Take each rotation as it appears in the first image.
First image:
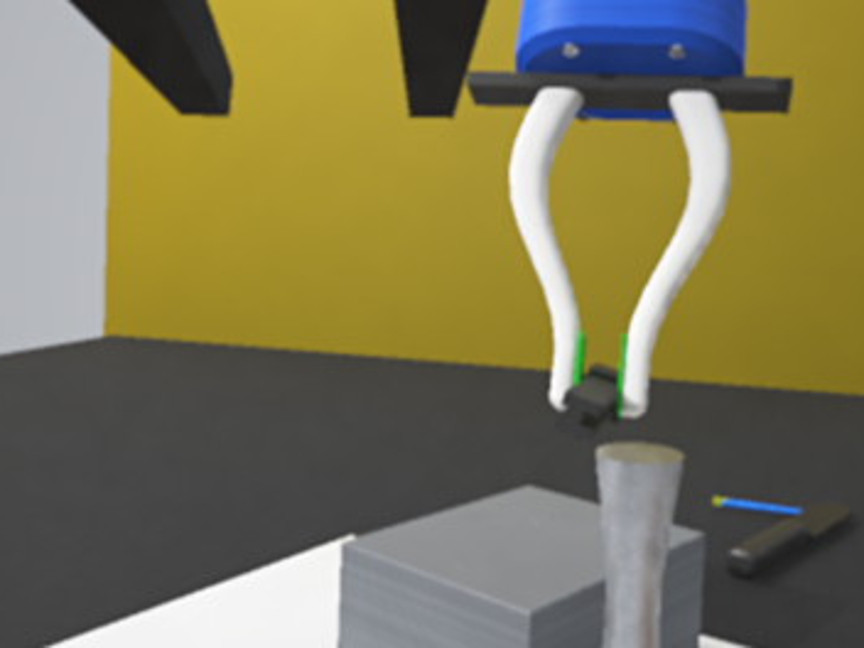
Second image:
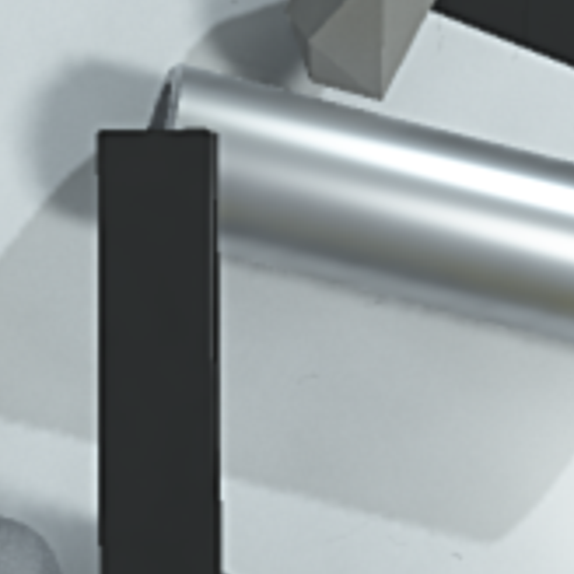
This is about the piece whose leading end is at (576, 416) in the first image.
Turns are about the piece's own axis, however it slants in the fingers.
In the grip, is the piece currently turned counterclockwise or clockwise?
Clockwise

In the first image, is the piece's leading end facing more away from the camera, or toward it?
Toward
